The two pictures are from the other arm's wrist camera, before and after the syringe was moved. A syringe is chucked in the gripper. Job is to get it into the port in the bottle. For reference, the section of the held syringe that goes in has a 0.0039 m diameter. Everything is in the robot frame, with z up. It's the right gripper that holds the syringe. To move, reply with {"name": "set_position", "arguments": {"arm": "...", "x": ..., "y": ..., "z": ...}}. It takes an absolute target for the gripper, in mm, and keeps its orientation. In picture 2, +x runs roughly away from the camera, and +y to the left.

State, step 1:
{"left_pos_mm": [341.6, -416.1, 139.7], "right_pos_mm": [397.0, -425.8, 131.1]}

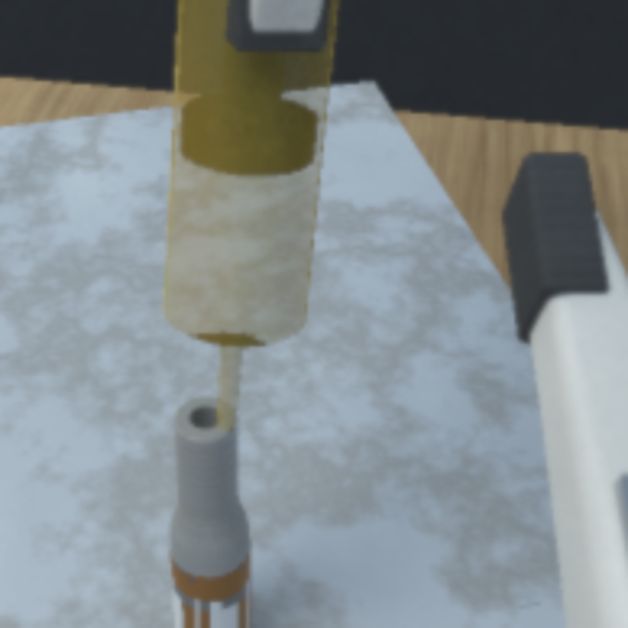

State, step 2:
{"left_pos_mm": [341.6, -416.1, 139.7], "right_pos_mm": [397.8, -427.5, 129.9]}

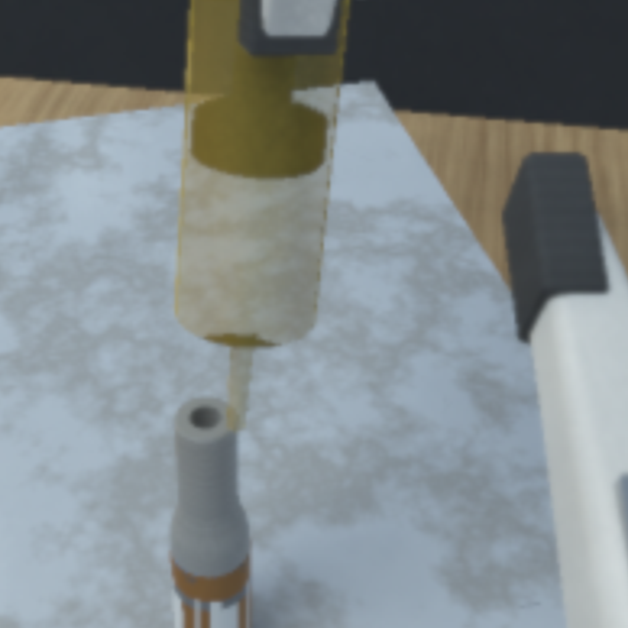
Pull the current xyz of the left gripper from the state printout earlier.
[341.6, -416.1, 139.7]
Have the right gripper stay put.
{"name": "set_position", "arguments": {"arm": "right", "x": 397.8, "y": -427.5, "z": 129.9}}
